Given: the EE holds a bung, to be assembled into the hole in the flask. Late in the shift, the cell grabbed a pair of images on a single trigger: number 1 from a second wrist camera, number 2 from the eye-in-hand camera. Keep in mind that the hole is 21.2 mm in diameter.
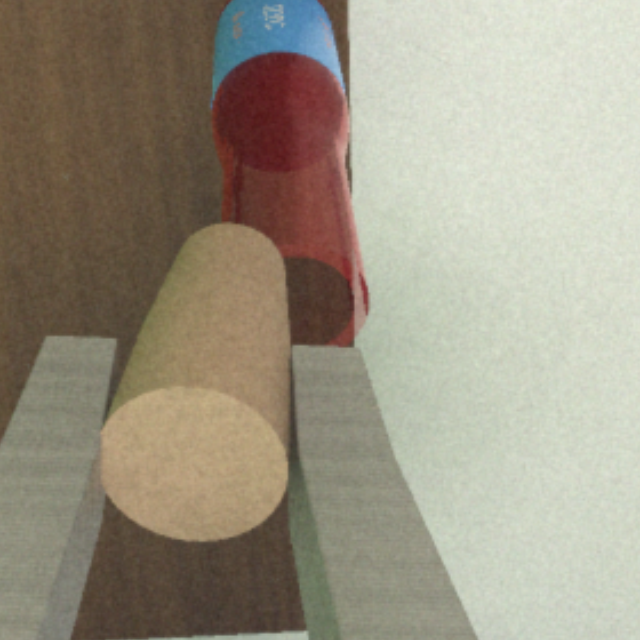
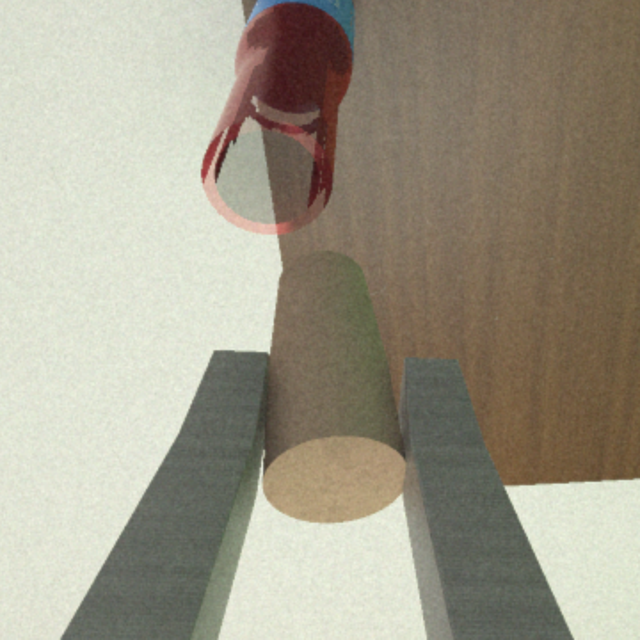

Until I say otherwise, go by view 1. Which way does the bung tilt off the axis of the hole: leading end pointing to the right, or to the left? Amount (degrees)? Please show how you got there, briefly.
Leading end at [230, 272]
30 mm back along its center line: [206, 389]
If it were straight, that would be at [228, 411]
The difference has a component of 20.1 px to the left
At about 7.75 px/mm, that's 20.1 / 7.75 = 2.6 mm
Its rear end leans asin(2.6 / 30) = 5° that way, so its leading end points to the right
So: right, 5°
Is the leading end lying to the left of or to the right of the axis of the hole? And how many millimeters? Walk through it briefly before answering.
Leading end at [230, 272], hole at [294, 305]
Gap along the axis ≈ 12.8 mm
Pushed straight in, it lands at [230, 226]
Its miss has a component of 60.8 px to the left
Scale that way ≈ 5.82 px/mm
Offset = 60.8 / 5.82 = 10.4 mm
So: left, 10.4 mm
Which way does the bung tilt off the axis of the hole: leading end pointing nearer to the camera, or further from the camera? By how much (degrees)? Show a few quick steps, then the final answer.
Leading end at [230, 272]
30 mm back along its center line: [206, 389]
If it were straight, that would be at [228, 411]
The difference has a component of 21.0 px nearer to the camera
At about 5.77 px/mm, that's 21.0 / 5.77 = 3.6 mm
Its rear end leans asin(3.6 / 30) = 7° that way, so its leading end points further from the camera
So: further, 7°
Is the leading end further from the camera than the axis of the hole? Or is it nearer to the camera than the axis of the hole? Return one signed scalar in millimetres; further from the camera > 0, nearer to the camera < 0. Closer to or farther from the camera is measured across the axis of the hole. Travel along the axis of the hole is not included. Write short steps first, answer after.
View 1: leading end at [230, 272], hole at [294, 305]
View 2: leading end at [322, 284], hole at [267, 179]
Let g be the gap along the axis, d the offset away from view 1's camera, and s the offset to the right in view 1
s ≈ -10.4 mm
In view 1 it looks -5.9 mm out along the axis: 0.62 g + 0.78 d + 0.04 s = -5.9
In view 2 it looks 17.7 mm out along the axis: 0.47 g - 0.84 d + 0.27 s = 17.7
Solving: g = 12.8 mm, d = -17.2 mm
So: -17.2
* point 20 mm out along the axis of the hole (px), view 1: [300, 385]
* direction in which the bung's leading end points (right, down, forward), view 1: [0.08, -0.39, 0.92]
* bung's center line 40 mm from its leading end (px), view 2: [334, 455]
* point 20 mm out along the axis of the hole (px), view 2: [255, 230]
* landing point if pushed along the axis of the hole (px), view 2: [324, 249]
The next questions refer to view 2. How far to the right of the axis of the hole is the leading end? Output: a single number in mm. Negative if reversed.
+13.9
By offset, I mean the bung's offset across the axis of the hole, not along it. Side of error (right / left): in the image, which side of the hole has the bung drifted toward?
Right
